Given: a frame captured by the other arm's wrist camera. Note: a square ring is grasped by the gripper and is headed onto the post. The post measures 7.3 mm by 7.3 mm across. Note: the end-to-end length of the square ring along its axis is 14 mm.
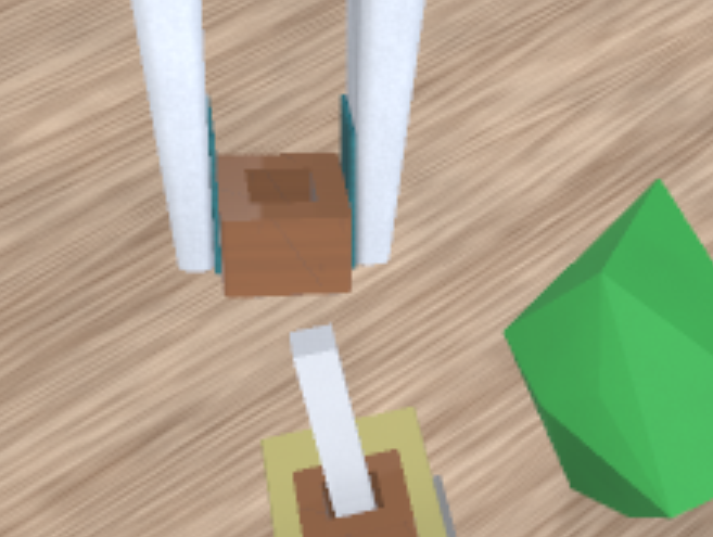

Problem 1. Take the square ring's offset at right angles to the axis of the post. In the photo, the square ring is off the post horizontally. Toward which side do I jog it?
The right side
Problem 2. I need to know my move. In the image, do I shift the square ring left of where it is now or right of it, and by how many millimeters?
Right of it, 1 mm
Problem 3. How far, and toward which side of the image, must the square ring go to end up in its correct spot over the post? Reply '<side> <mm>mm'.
right 1mm
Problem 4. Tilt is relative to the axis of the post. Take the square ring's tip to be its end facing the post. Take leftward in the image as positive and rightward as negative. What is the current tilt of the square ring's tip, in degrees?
11°
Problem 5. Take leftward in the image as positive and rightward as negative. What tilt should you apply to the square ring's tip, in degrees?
-11°
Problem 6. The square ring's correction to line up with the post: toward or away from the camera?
Toward
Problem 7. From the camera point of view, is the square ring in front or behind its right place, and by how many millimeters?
Behind, 3 mm
